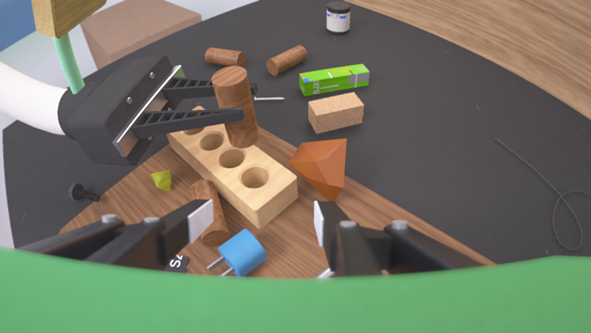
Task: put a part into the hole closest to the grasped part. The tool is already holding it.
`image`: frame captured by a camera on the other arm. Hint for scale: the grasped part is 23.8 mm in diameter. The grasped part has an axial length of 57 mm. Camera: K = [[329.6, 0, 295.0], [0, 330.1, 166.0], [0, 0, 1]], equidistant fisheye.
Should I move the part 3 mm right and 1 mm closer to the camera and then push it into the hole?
No. Swing the part's top 2 degrees right, pivoting on its bottom. Then make that move, and guide it straight in.
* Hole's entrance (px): [254, 175]
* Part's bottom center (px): [244, 137]
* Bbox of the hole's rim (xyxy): [240, 165, 268, 186]
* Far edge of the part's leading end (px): [242, 127]
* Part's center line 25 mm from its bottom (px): [237, 112]
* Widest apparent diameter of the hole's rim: 28 px
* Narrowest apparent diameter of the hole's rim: 21 px
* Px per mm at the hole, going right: 1.2
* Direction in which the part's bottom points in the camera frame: [0.07, 0.65, 0.76]
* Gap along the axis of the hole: 45 mm
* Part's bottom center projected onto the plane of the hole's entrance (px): [251, 175]
